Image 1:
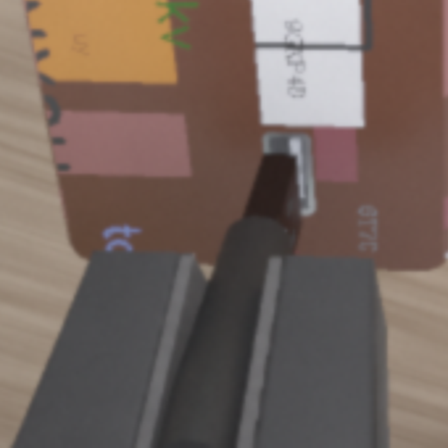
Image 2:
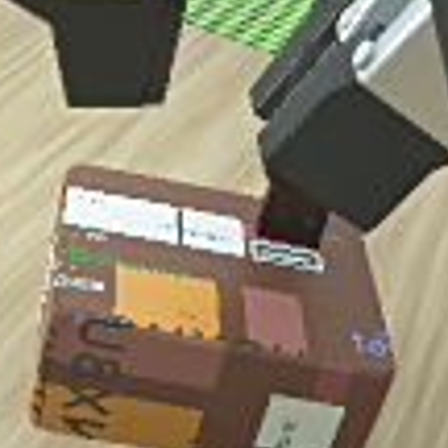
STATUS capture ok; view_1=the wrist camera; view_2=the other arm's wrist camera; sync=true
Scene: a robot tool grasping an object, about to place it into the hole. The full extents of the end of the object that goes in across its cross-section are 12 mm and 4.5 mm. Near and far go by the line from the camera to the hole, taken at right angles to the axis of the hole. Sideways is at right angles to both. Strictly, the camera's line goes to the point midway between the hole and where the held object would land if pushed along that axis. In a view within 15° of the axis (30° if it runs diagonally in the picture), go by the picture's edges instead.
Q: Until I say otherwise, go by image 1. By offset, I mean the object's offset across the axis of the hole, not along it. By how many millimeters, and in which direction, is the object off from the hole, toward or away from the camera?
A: 1.0 mm toward the camera

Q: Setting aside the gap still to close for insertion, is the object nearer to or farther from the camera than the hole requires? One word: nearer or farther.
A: nearer
